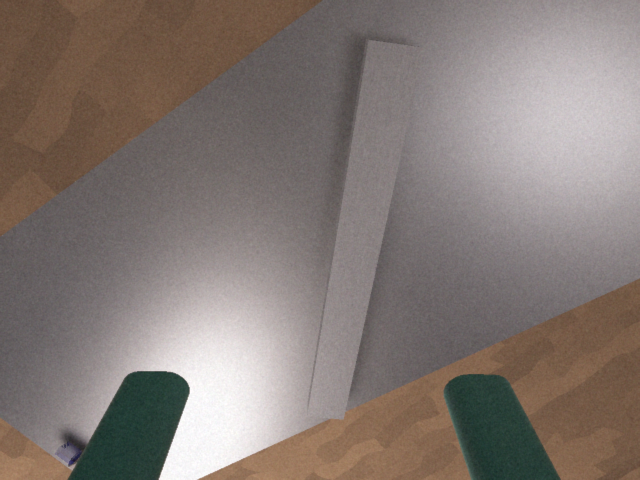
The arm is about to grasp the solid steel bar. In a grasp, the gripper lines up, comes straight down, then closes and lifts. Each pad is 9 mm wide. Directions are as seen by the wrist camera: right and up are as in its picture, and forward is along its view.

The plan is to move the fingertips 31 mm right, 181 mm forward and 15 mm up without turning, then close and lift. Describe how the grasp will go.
It's held firmly, and lifts cleanly.

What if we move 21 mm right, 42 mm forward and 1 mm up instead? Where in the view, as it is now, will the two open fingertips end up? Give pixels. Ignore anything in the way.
(302, 335) and (472, 337)

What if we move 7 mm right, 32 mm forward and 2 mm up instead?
(249, 337) and (433, 339)
